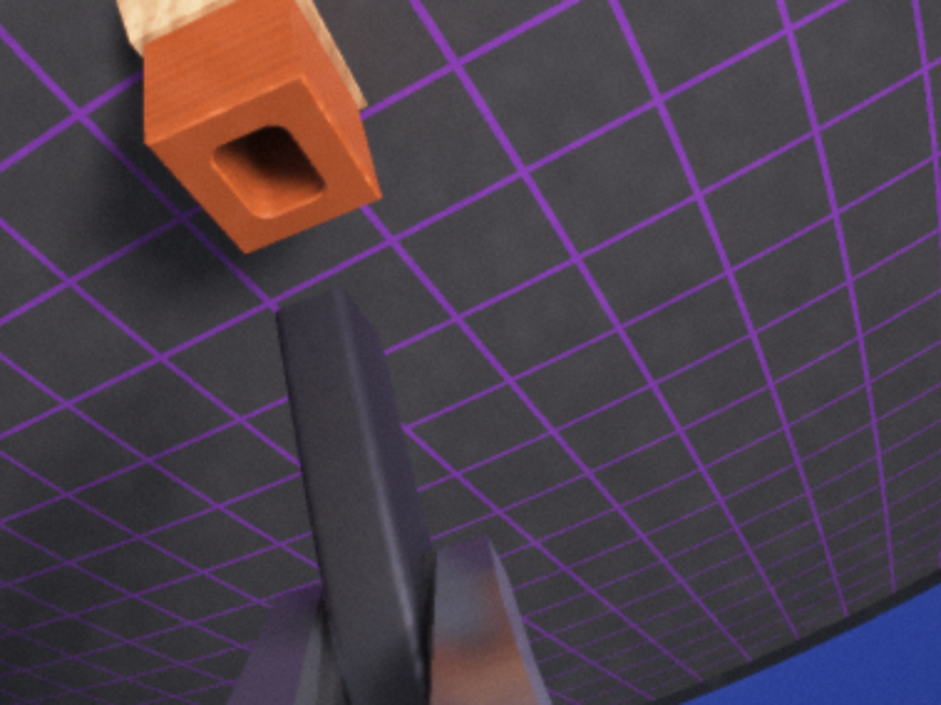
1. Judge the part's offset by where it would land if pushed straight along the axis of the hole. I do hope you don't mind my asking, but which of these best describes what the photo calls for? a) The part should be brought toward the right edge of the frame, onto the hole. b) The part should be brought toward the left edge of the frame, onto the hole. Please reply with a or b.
b
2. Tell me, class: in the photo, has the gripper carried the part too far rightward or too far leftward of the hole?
It has carried it too far rightward.
